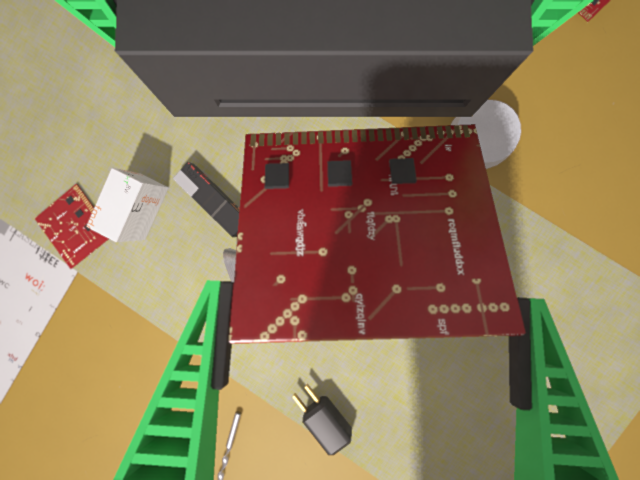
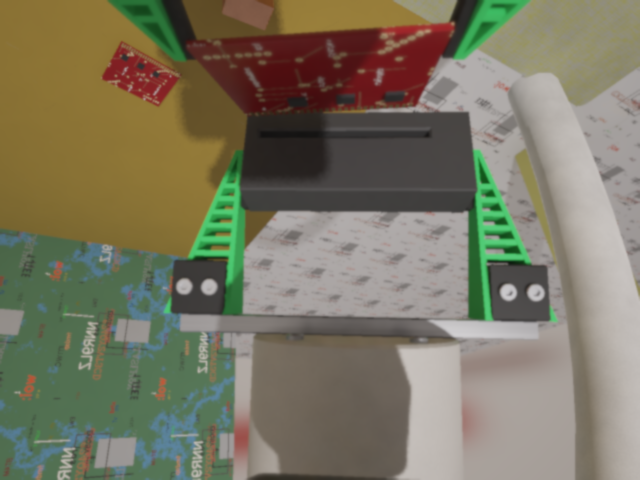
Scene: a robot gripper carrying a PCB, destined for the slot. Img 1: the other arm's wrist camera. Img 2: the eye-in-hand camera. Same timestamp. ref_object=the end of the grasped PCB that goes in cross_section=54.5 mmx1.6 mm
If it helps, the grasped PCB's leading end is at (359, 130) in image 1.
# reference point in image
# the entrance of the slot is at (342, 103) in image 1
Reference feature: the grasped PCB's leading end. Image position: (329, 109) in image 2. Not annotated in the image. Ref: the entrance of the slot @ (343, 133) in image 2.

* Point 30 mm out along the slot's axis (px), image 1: (342, 235)
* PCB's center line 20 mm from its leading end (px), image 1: (364, 202)
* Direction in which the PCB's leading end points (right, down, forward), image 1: [-0.02, -0.90, 0.44]
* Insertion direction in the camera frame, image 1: [0.00, -1.00, 0.09]
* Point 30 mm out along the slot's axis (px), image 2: (343, 64)
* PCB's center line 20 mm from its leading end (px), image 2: (326, 87)
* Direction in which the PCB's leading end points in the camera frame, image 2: [0.08, -0.01, 1.00]
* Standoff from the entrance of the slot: 4.2 mm
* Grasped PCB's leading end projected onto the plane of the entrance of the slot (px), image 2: (330, 117)
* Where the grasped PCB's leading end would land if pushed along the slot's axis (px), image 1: (359, 113)
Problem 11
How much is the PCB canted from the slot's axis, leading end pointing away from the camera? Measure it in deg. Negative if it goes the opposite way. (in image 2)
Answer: 21
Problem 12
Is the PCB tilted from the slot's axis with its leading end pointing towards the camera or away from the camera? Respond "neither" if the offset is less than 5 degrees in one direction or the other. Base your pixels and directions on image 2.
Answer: Away
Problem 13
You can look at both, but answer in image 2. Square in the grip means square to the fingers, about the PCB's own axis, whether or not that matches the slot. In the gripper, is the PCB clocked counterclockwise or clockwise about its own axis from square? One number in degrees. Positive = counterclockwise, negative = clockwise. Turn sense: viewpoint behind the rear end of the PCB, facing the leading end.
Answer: 1
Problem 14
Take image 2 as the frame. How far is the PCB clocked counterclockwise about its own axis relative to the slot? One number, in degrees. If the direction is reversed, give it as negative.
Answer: 2
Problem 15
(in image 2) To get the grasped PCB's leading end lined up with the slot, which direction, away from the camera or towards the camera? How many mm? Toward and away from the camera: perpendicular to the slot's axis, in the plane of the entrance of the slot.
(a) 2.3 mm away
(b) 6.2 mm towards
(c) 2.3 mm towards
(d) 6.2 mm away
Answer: b
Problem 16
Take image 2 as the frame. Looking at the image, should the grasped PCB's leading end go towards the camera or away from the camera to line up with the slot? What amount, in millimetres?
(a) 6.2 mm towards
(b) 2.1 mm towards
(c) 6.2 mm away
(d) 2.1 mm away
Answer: a
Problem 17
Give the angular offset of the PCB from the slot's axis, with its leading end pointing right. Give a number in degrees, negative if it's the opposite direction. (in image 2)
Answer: 2
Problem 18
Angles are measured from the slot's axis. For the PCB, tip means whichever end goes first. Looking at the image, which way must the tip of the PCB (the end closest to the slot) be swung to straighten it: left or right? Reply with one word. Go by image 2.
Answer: left
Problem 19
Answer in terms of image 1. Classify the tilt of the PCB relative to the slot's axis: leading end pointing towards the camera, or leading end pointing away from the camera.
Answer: Away
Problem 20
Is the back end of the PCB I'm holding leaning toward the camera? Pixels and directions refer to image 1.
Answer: Yes.
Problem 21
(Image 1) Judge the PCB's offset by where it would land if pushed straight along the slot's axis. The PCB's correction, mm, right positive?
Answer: -3.9 mm
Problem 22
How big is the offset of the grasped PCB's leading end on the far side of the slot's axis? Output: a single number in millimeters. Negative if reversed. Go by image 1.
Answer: 6.3
